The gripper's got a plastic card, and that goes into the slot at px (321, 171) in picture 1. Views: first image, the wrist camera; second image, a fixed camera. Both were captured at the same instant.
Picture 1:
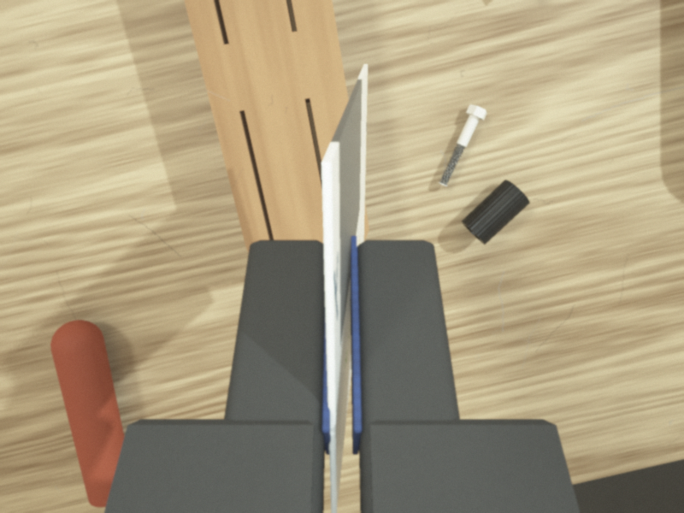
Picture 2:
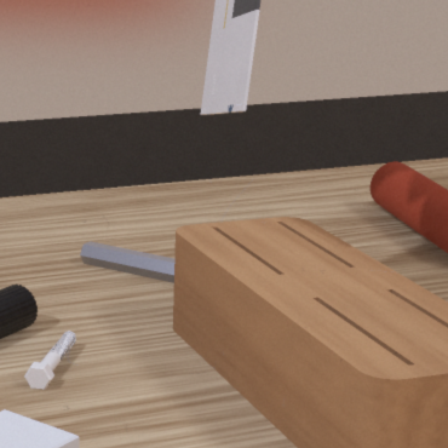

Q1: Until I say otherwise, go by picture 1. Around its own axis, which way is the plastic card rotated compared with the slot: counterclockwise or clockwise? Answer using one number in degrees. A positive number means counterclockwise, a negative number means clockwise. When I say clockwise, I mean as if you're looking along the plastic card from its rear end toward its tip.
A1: -10
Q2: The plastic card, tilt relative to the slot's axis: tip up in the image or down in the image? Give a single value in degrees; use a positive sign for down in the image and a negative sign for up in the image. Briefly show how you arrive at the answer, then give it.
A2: Tip at (363, 165)
50 mm back along its center line: (351, 244)
If it were straight, that would be at (393, 189)
The difference has a component of 56.5 px down in the image
At about 5.28 px/mm, that's 56.5 / 5.28 = 10.7 mm
Its rear end leans asin(10.7 / 50) = 12° that way, so its tip points up in the image
Answer: -12
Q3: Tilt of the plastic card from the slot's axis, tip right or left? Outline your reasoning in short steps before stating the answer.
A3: Tip at (363, 165)
50 mm back along its center line: (351, 244)
If it were straight, that would be at (393, 189)
The difference has a component of 39.0 px left
At about 5.34 px/mm, that's 39.0 / 5.34 = 7.3 mm
Its rear end leans asin(7.3 / 50) = 8° that way, so its tip points right
Answer: right
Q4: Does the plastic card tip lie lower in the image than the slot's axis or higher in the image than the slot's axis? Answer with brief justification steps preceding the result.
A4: Tip at (363, 165), slot at (321, 171)
Gap along the axis ≈ 46.6 mm
Pushed straight in, it lands at (351, 154)
Its miss has a component of 17.2 px up in the image
Scale that way ≈ 2.62 px/mm
Offset = 17.2 / 2.62 = 6.6 mm
Answer: higher
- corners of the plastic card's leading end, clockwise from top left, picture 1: (364, 69), (367, 69), (363, 244), (360, 244)
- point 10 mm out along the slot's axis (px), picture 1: (321, 174)
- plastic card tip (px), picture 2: (221, 113)
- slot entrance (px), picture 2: (246, 249)
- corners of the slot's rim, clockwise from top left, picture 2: (211, 227), (216, 227), (284, 273), (278, 274)
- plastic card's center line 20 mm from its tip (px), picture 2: (230, 47)
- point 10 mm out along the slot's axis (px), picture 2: (247, 220)
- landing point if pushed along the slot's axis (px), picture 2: (215, 256)
